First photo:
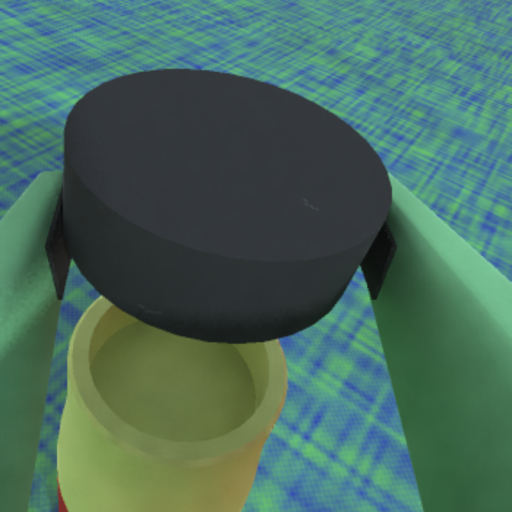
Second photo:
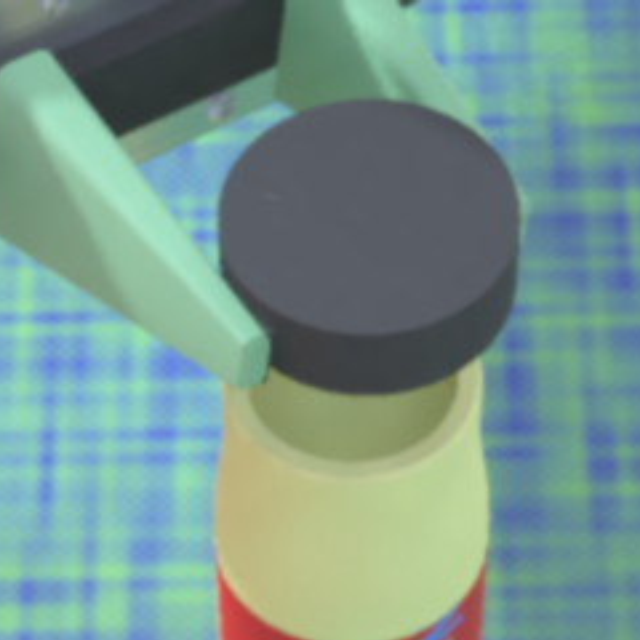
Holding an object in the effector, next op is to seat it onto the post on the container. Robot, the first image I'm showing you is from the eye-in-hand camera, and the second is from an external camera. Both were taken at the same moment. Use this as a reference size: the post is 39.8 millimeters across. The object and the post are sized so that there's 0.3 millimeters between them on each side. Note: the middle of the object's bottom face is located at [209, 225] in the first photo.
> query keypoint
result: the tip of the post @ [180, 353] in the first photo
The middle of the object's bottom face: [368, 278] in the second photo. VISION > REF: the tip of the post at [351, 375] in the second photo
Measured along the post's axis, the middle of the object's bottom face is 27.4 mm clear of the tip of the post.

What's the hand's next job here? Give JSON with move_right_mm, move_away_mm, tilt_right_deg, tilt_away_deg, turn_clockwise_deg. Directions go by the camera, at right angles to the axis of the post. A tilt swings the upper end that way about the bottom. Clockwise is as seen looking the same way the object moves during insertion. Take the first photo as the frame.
{"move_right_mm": 0.4, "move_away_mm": -4.2, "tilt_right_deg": -1, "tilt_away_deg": 0, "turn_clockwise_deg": 0}
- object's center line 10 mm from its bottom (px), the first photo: [223, 171]
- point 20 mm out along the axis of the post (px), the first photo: [199, 278]
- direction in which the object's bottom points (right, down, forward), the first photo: [-0.16, 0.73, 0.66]
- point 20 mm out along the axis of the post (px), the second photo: [352, 292]
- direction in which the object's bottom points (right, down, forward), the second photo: [0.05, 0.51, 0.86]
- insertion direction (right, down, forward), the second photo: [0.04, 0.53, 0.85]
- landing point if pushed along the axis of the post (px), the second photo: [366, 394]
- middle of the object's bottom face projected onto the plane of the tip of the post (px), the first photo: [182, 334]
